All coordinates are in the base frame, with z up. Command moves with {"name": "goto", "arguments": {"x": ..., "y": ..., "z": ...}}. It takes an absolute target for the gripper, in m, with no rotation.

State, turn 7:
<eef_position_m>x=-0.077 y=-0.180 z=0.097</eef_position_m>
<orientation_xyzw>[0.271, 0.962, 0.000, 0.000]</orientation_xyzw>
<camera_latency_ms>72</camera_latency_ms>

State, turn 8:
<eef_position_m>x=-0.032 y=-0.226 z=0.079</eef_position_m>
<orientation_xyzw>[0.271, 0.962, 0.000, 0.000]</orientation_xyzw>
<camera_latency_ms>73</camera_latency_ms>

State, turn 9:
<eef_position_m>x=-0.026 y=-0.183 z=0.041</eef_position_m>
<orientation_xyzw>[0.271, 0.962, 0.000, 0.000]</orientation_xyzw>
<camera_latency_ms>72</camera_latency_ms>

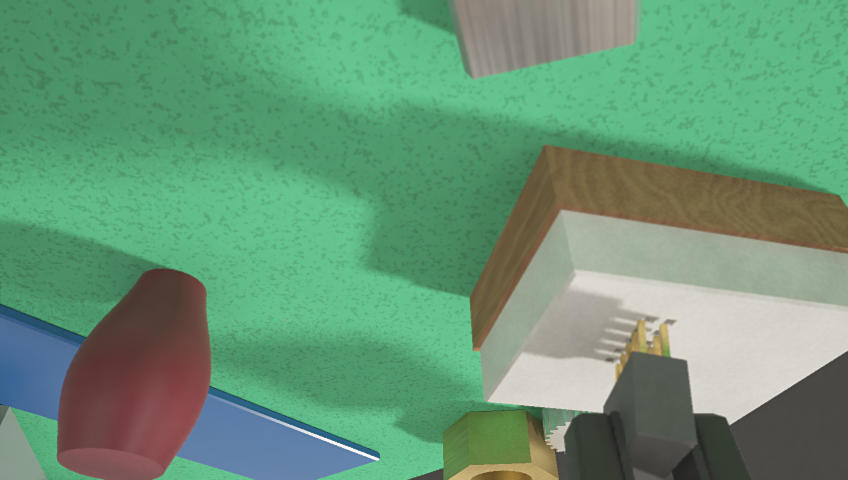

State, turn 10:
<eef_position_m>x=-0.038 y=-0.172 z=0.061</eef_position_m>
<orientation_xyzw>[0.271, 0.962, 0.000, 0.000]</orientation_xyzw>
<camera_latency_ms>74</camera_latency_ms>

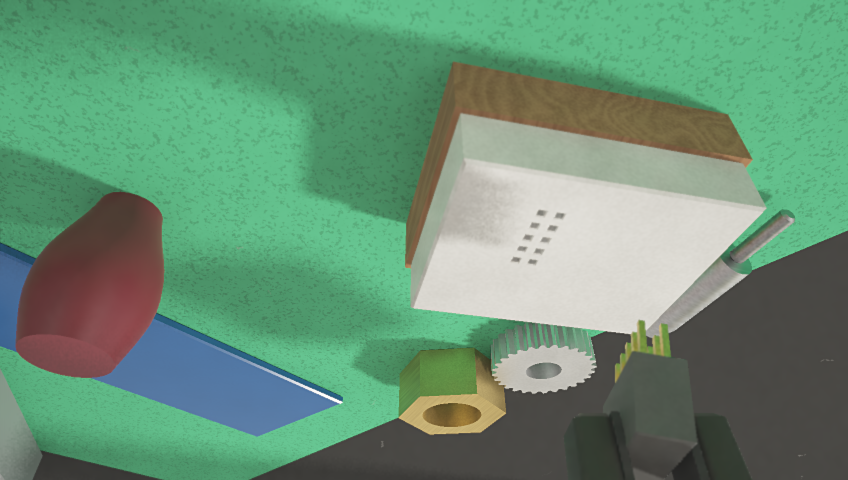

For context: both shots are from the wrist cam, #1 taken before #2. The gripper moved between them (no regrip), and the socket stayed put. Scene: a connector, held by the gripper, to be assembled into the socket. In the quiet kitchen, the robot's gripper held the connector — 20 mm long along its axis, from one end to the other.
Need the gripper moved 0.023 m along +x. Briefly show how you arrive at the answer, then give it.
Now at x=-0.038 y=-0.172 z=0.061
Move by x=0.023 y=0.000 z=0.000
x: -0.038 + 0.023 = -0.015
y: -0.172 + 0.000 = -0.172
z: 0.061 + 0.000 = 0.061
Final answer: {"name": "goto", "arguments": {"x": -0.015, "y": -0.172, "z": 0.061}}
